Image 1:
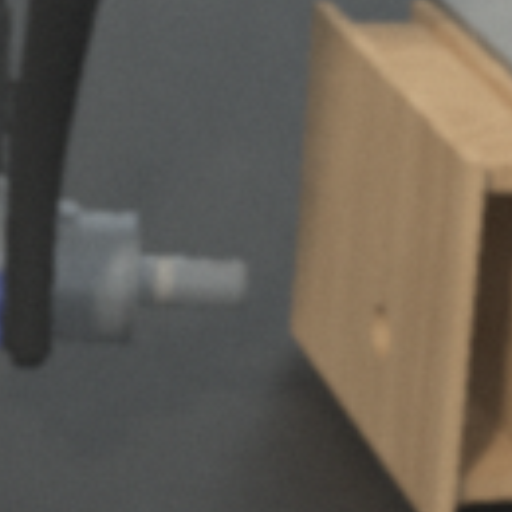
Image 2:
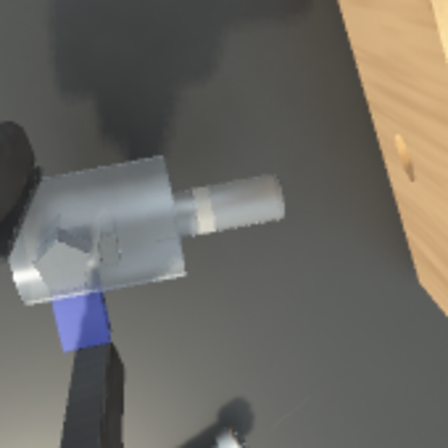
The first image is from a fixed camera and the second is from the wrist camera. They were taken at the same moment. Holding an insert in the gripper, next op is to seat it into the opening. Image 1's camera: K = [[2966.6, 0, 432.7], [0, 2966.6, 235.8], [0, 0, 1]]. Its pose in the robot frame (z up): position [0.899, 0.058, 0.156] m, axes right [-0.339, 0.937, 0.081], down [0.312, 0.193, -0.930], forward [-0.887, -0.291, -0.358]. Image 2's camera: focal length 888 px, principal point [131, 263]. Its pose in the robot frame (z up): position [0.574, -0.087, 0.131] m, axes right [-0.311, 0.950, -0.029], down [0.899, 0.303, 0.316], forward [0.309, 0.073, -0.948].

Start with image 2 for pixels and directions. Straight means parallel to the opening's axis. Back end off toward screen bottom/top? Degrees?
Toward screen top, 9°
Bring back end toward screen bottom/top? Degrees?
Toward screen bottom, 9°
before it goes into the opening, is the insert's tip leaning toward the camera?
no
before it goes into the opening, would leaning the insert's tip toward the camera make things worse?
no
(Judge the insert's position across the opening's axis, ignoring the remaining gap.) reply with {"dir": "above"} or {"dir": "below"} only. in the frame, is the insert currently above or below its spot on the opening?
{"dir": "above"}
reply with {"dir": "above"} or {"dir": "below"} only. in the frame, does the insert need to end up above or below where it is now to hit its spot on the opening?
{"dir": "below"}
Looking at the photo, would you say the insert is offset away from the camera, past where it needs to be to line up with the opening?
No
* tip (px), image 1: [243, 287]
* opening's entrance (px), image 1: [380, 331]
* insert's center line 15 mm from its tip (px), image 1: [117, 278]
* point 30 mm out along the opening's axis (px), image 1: [138, 345]
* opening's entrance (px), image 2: [405, 157]
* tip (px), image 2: [279, 195]
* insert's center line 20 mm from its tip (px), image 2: [121, 225]
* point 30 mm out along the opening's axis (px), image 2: [184, 234]
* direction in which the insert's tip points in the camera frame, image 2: [0.98, -0.18, -0.03]
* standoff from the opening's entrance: 16.9 mm
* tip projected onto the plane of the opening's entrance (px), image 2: [412, 149]
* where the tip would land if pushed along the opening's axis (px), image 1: [378, 280]
